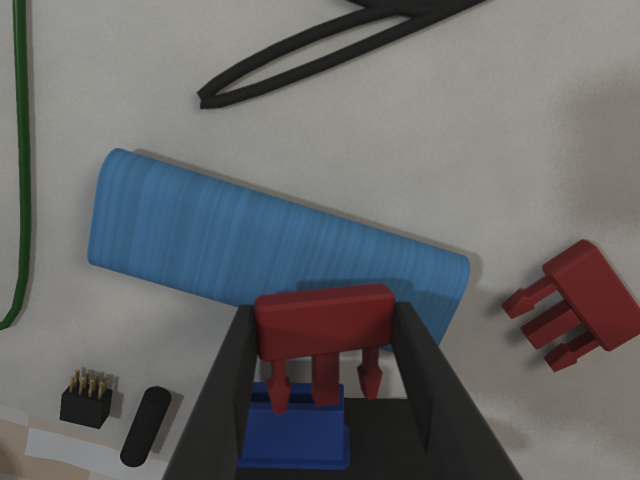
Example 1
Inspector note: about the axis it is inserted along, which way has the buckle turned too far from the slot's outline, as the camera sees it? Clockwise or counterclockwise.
counterclockwise
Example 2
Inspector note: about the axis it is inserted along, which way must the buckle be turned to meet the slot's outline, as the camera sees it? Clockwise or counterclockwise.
clockwise
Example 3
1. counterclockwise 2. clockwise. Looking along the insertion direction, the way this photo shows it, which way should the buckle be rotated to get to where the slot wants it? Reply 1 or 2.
2
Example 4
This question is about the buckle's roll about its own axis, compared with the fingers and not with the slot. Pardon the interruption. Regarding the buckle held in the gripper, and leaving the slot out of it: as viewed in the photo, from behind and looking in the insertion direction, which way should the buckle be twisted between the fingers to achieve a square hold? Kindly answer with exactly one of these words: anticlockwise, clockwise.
clockwise
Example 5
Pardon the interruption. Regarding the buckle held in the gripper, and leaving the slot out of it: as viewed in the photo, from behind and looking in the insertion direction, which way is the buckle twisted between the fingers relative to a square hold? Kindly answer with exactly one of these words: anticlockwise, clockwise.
anticlockwise
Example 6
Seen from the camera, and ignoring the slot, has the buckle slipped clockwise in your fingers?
No
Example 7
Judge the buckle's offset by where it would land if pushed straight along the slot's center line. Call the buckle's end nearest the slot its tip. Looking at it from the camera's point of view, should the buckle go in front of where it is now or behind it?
behind
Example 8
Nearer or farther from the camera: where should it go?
farther
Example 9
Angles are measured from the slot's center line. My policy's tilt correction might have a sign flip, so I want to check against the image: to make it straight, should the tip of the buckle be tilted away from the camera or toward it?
The tip should be tilted away from the camera.
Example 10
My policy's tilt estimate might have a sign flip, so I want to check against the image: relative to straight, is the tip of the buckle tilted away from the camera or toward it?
The tip is tilted toward the camera.
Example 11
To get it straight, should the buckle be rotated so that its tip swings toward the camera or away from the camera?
Away from the camera
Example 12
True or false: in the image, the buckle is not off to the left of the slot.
True
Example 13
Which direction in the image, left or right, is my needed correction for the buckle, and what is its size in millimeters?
Left, 14.1 mm
